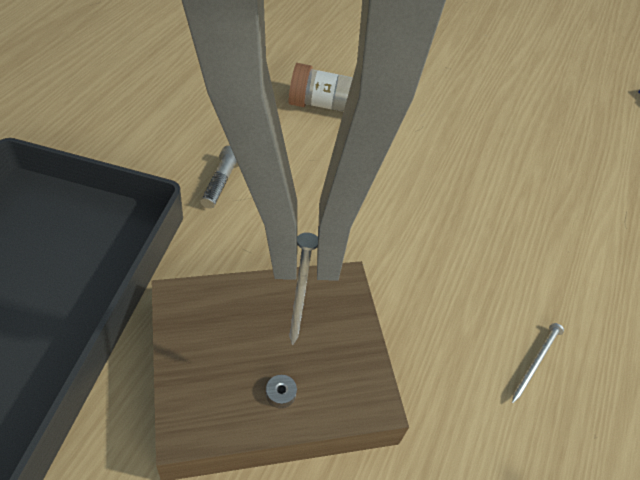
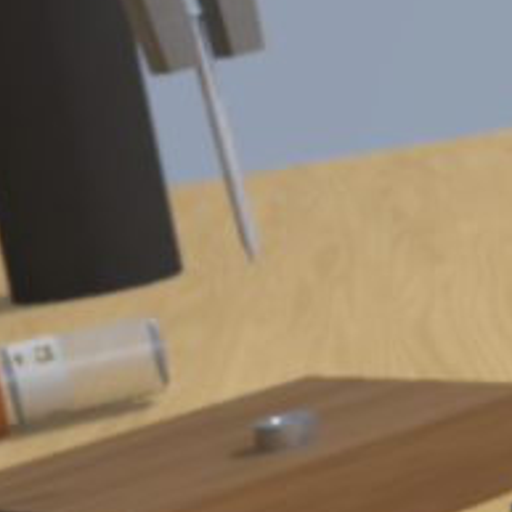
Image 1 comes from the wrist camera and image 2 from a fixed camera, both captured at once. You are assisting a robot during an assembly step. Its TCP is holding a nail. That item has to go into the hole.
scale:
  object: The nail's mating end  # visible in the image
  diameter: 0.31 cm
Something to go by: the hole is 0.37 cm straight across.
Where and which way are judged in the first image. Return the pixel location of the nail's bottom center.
[292, 344]
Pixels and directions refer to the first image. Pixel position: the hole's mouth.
[281, 388]
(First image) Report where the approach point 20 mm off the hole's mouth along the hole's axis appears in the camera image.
[284, 365]
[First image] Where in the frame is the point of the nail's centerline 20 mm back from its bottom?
[298, 306]
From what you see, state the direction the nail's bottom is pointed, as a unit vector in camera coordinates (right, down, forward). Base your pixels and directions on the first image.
[-0.12, 0.74, 0.66]
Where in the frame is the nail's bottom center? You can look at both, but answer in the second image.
[255, 265]
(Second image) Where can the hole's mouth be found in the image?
[283, 419]
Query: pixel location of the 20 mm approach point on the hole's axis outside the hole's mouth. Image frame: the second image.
[262, 317]
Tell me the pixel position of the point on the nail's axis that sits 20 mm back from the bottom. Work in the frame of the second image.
[228, 162]
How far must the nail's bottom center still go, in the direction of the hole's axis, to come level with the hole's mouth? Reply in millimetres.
30 mm
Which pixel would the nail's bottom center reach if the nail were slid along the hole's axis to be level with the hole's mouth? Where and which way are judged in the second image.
[285, 415]
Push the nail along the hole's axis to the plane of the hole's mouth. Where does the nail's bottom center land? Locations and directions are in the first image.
[286, 381]
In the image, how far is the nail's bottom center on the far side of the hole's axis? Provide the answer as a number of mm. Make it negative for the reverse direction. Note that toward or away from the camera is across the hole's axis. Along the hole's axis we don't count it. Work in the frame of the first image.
3
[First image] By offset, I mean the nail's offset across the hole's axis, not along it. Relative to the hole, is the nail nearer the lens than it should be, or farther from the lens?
Farther
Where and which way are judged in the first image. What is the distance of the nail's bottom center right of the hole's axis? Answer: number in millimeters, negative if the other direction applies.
2
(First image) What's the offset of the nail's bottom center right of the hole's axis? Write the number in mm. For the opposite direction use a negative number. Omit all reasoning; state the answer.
2
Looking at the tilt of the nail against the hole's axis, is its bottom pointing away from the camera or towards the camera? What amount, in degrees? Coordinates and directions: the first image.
10° towards
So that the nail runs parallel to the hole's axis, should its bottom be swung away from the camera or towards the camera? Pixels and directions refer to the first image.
away
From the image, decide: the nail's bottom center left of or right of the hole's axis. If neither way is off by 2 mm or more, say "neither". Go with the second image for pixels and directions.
neither
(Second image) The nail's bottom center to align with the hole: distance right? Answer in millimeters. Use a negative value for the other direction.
-1
